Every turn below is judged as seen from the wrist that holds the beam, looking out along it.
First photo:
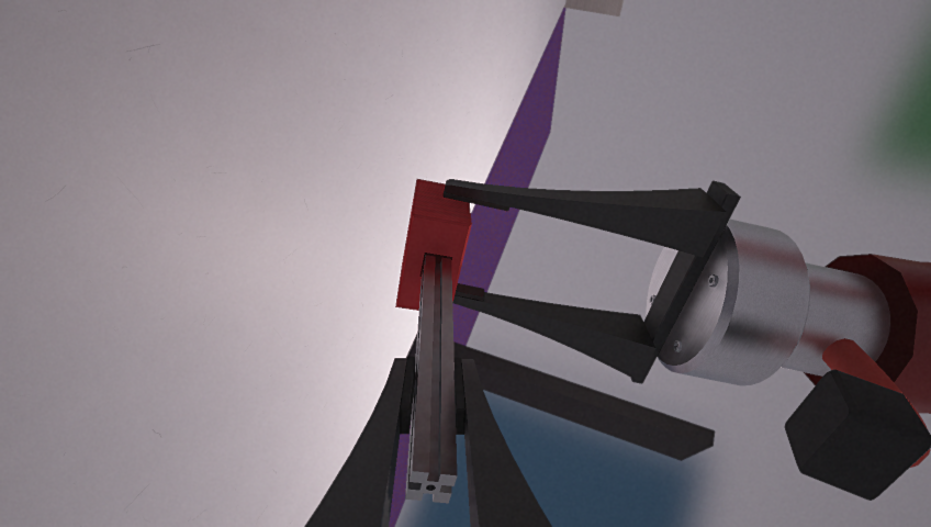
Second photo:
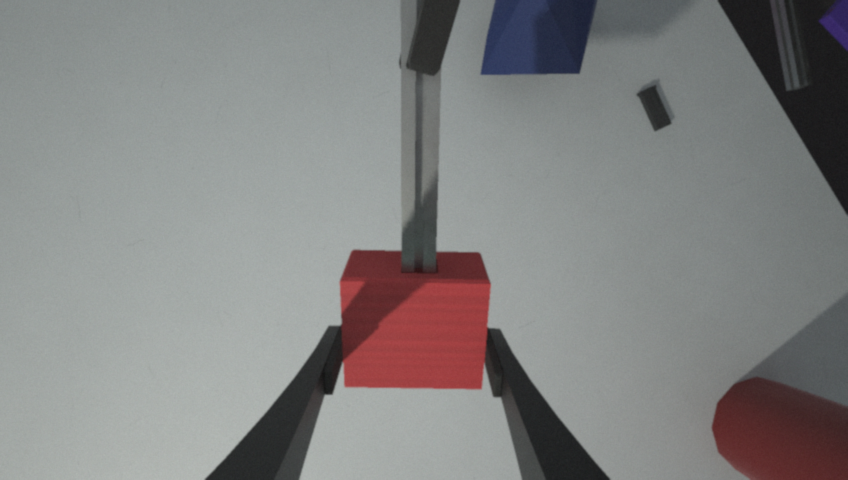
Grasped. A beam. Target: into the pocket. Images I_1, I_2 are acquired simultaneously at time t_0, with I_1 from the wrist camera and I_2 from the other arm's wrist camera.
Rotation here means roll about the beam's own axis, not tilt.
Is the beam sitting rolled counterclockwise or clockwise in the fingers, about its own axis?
clockwise
